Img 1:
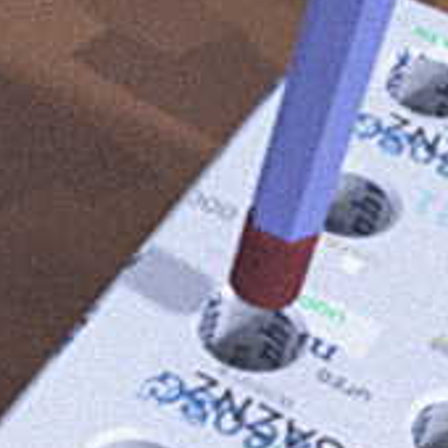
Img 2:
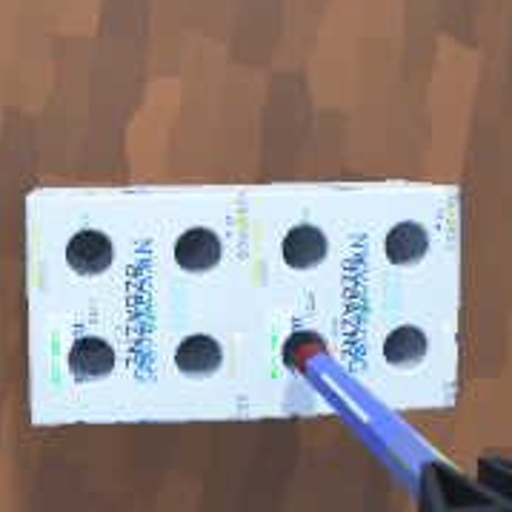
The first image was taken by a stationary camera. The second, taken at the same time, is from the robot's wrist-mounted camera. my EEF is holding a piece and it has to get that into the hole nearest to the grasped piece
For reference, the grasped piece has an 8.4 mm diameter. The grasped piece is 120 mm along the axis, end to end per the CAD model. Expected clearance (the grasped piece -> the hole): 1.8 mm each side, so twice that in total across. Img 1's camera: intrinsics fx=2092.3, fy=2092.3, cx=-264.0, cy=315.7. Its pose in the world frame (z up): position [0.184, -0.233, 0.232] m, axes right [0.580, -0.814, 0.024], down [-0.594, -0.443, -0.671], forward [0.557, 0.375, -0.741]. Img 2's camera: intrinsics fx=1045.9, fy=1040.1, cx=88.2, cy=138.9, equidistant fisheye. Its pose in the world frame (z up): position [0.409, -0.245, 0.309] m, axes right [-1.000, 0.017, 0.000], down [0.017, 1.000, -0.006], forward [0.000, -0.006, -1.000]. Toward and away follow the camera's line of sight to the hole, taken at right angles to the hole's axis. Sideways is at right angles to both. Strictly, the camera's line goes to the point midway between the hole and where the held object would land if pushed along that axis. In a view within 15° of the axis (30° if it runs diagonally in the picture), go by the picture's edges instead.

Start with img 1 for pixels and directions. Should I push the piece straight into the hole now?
Yes. It's lined up and straight, so slide it straight in.
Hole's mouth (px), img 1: (249, 328)
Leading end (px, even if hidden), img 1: (262, 289)
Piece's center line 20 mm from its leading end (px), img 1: (302, 162)
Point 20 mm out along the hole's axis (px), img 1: (286, 207)
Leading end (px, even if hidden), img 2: (310, 359)
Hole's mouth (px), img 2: (304, 354)
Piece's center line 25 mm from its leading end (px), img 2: (332, 381)
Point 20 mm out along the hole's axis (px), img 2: (321, 370)
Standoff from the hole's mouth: 6.8 mm
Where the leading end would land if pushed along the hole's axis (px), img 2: (304, 353)
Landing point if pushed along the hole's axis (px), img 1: (250, 328)
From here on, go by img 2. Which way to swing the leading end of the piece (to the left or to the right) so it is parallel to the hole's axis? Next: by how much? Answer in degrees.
0°
